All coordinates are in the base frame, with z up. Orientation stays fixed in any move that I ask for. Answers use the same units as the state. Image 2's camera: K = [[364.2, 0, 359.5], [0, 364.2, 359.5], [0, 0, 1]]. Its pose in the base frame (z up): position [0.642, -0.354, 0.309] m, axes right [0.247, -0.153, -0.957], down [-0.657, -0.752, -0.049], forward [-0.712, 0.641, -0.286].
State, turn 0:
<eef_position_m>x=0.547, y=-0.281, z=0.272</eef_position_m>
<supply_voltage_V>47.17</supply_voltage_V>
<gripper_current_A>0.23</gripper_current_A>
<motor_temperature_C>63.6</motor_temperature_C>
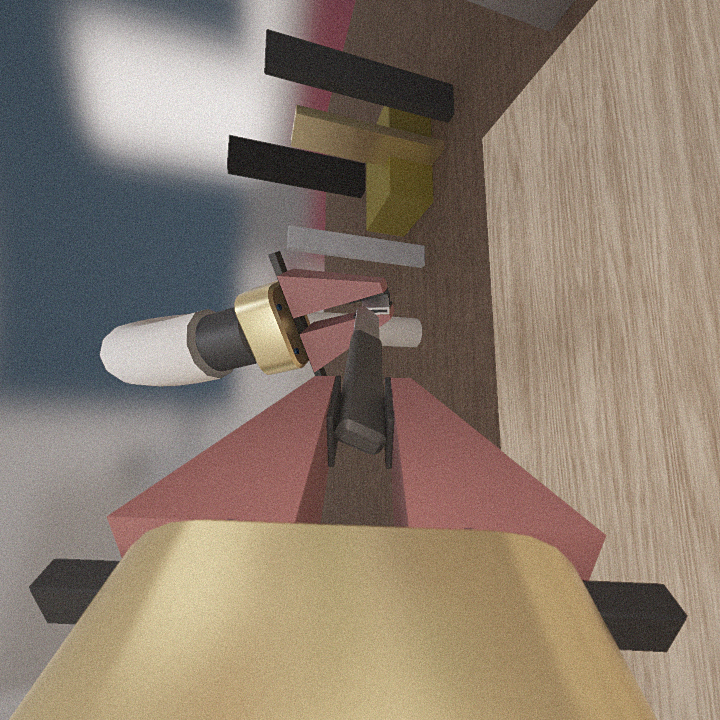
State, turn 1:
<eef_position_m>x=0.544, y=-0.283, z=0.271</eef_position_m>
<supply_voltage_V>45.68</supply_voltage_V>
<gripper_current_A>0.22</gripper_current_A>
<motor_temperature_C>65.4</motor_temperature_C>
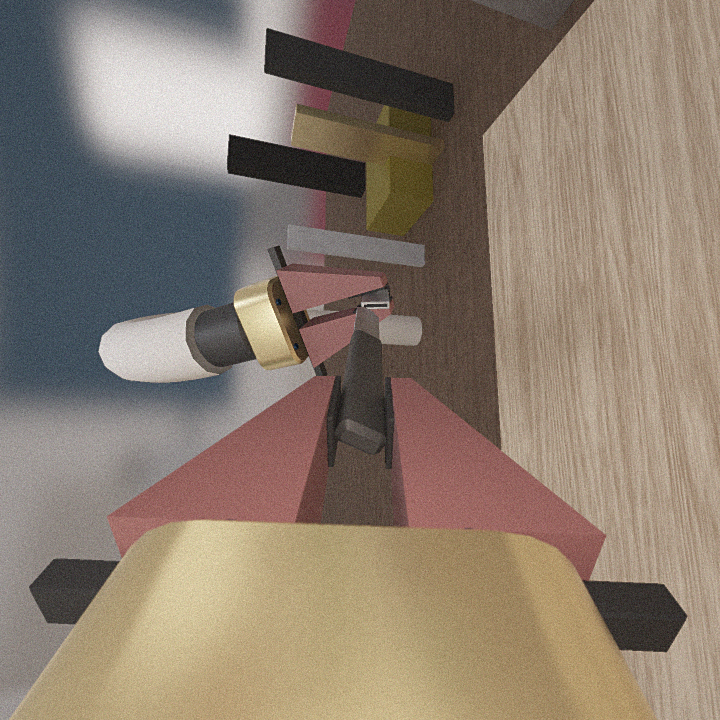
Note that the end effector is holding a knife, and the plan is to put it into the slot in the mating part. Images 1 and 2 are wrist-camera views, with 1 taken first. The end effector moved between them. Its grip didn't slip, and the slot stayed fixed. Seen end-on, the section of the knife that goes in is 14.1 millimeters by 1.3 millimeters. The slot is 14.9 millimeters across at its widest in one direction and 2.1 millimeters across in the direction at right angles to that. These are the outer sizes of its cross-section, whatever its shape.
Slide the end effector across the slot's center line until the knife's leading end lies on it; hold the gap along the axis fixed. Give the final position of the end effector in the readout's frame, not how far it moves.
x=0.545, y=-0.284, z=0.267
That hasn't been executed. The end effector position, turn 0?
x=0.547, y=-0.281, z=0.272
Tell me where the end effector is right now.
x=0.544, y=-0.283, z=0.271
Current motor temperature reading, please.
65.4 C
